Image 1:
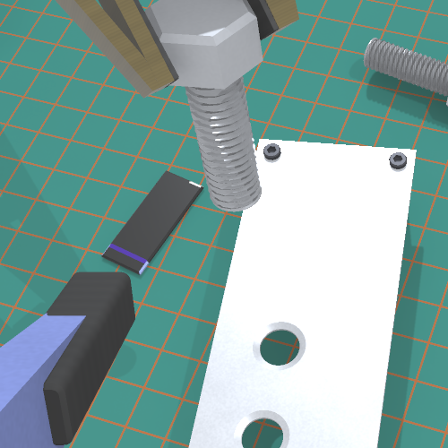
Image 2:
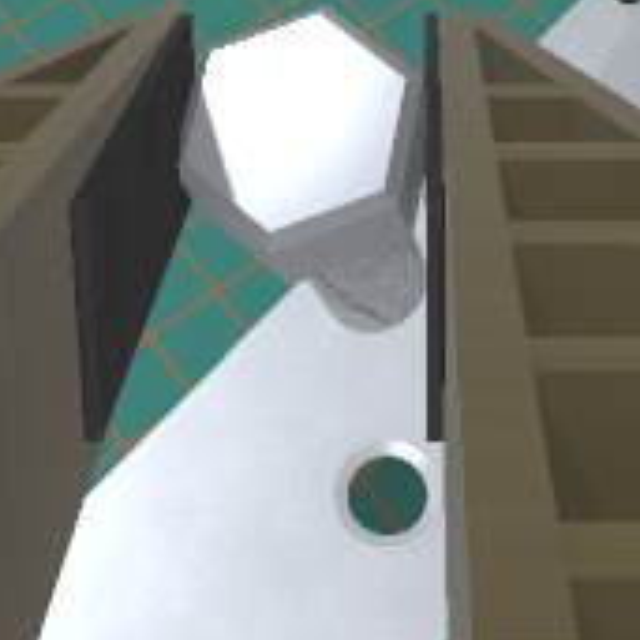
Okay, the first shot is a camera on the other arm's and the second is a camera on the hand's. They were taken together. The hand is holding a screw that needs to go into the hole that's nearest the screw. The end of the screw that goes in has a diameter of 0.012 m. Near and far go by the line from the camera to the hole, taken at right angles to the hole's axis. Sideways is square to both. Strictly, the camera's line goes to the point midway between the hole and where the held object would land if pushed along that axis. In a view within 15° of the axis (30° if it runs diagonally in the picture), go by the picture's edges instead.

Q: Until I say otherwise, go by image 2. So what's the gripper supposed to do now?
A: Tilt the screw's top 8° right and 9° away from the camera, pivoting on its tip. Shift the screw 3 mm right. Then guide it straight in.
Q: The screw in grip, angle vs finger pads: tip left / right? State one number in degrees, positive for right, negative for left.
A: 6
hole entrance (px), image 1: [279, 345]
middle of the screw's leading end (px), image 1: [236, 194]
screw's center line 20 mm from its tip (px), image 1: [222, 125]
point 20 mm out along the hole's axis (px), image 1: [268, 316]
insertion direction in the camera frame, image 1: [0.05, 0.46, 0.89]
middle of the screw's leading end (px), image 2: [373, 280]
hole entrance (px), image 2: [387, 492]
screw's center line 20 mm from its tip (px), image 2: [346, 224]
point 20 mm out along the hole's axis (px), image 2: [389, 450]
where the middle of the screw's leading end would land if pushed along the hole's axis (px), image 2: [370, 494]
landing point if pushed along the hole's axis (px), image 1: [286, 340]
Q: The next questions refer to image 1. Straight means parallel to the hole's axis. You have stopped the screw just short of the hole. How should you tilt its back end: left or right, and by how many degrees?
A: Left, 6°
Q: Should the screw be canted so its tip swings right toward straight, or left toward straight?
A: Right
